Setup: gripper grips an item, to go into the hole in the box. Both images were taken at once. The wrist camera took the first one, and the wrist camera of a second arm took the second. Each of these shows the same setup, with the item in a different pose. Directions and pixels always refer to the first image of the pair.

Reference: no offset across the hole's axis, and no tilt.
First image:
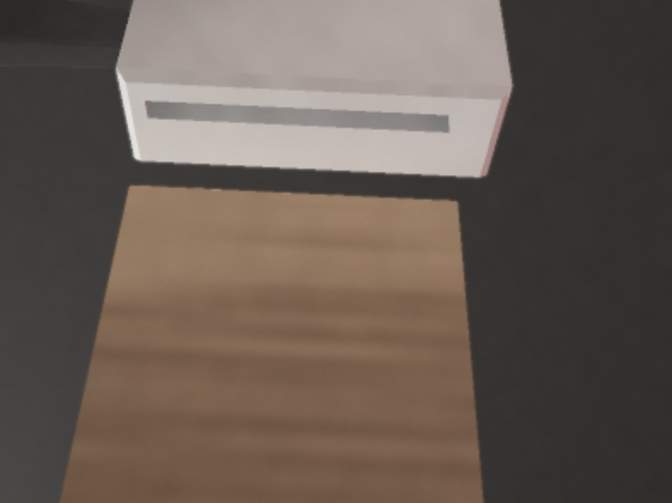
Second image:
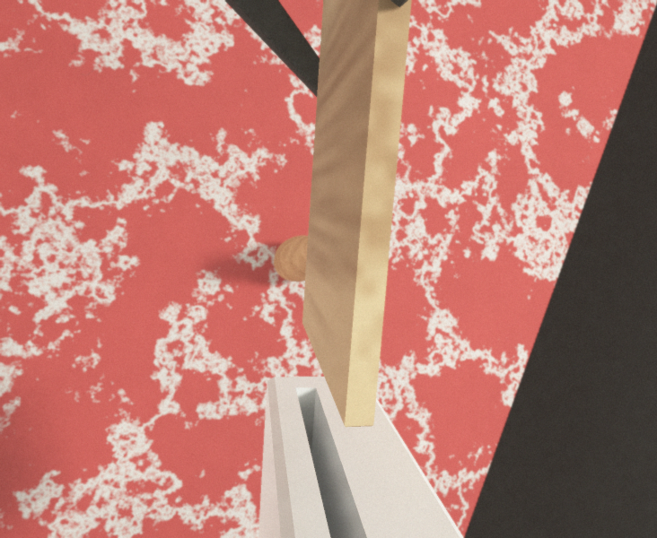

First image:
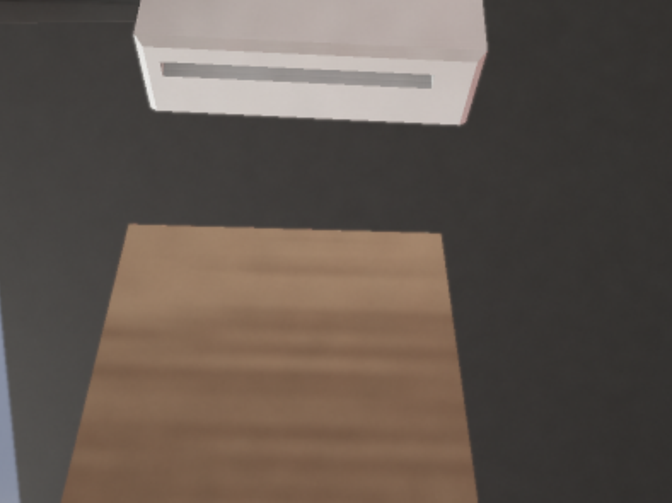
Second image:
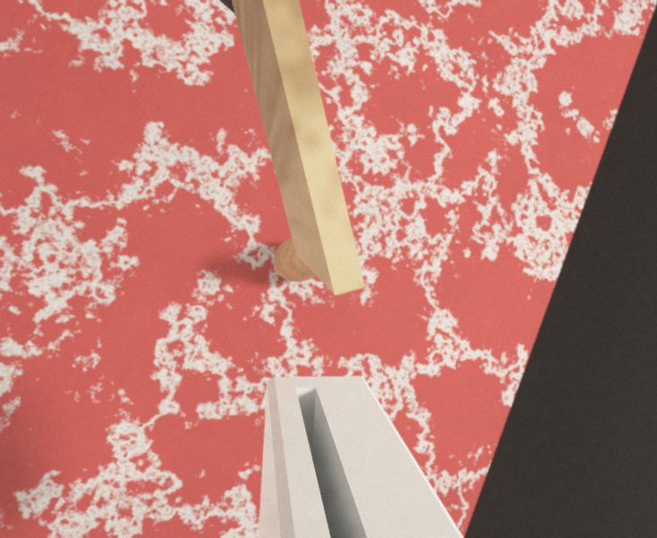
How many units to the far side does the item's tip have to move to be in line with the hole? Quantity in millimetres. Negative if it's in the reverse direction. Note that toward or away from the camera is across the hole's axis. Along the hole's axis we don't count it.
2.3
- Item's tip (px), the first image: (284, 236)
